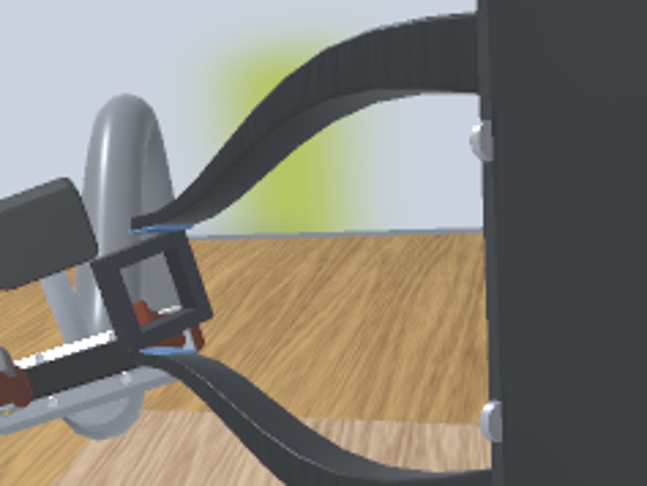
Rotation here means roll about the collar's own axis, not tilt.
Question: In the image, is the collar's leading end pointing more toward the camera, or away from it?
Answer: Away
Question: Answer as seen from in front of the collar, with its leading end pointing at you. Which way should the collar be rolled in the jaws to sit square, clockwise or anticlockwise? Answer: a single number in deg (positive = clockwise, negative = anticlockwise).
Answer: -19
